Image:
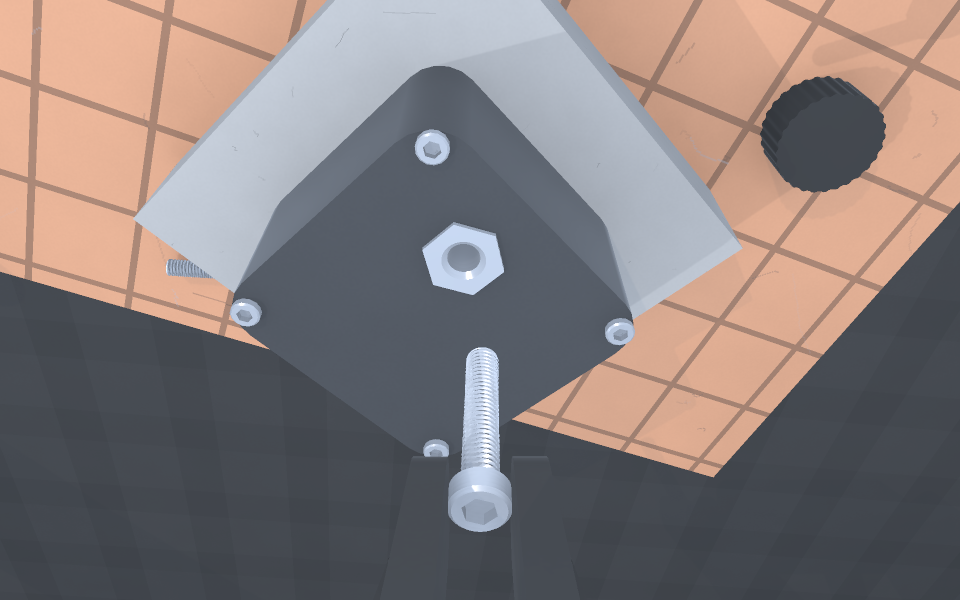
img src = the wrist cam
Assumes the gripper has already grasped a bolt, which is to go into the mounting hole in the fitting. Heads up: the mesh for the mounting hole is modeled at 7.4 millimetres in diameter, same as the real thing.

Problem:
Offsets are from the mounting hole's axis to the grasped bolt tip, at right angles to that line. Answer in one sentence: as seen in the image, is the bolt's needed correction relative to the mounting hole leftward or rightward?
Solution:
Its needed correction is leftward.

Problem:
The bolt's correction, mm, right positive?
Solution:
-4 mm

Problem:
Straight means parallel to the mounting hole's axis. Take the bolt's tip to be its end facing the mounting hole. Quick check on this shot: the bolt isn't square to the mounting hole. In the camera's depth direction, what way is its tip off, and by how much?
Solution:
Away from the camera, 5°

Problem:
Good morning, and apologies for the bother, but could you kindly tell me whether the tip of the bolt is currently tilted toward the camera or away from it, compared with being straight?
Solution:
Away

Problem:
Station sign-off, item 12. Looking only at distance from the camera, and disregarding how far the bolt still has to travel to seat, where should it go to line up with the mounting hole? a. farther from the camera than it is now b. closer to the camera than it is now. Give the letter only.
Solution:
b

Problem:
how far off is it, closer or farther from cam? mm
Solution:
farther, 1 mm

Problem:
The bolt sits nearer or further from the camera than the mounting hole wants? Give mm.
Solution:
Further, 1 mm.
